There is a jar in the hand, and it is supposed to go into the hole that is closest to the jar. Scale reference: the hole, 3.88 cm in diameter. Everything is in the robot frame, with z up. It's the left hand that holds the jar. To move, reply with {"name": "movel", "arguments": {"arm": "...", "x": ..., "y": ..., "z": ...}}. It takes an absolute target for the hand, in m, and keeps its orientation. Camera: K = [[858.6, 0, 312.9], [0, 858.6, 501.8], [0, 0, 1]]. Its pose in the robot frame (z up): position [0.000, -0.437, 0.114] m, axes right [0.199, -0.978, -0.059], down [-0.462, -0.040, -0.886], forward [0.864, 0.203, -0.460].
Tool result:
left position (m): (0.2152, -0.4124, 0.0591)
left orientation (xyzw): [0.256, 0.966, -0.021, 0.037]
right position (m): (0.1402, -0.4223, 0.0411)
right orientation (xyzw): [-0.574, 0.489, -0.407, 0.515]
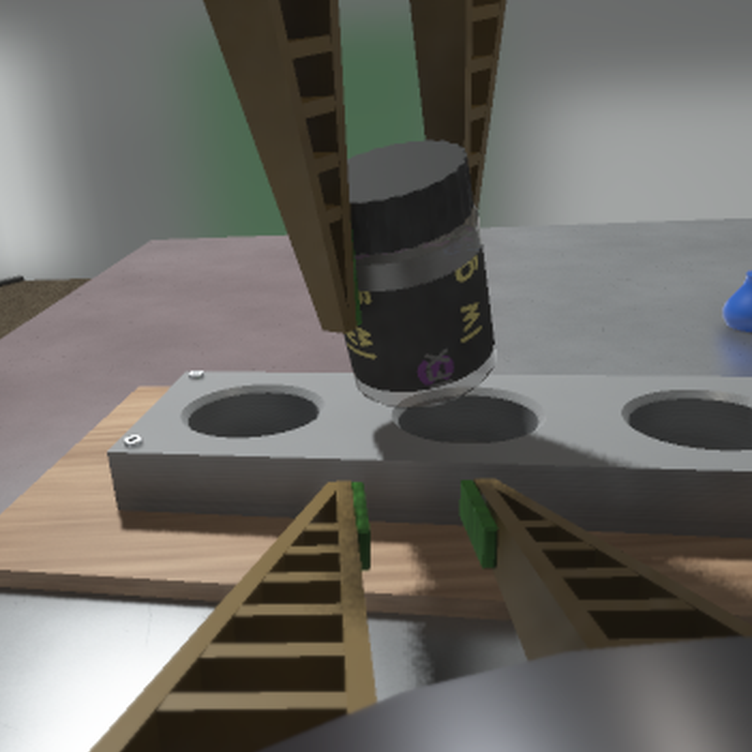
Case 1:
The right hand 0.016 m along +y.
{"name": "movel", "arguments": {"arm": "right", "x": 0.1402, "y": -0.4063, "z": 0.0411}}
